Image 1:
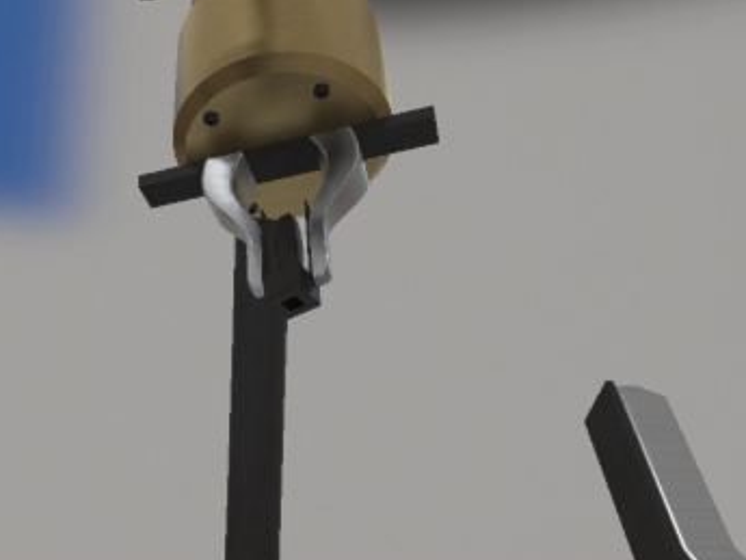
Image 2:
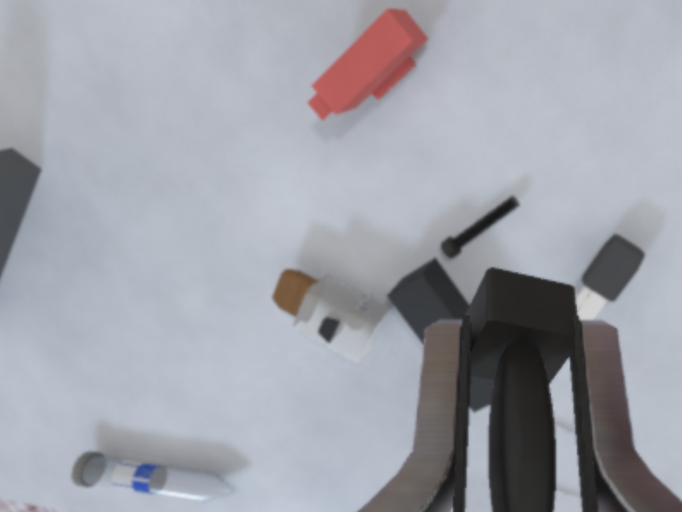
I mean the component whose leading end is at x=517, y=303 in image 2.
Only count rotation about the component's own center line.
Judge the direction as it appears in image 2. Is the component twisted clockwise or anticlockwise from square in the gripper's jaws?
Clockwise
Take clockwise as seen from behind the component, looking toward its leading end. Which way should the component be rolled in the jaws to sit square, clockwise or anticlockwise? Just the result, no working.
Anticlockwise
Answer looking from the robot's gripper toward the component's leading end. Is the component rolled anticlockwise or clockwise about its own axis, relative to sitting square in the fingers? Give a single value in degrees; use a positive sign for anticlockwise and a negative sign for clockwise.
-19
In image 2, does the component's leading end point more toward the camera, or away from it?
Away
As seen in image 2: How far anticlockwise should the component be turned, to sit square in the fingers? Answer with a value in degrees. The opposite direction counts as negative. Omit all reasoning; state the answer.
19
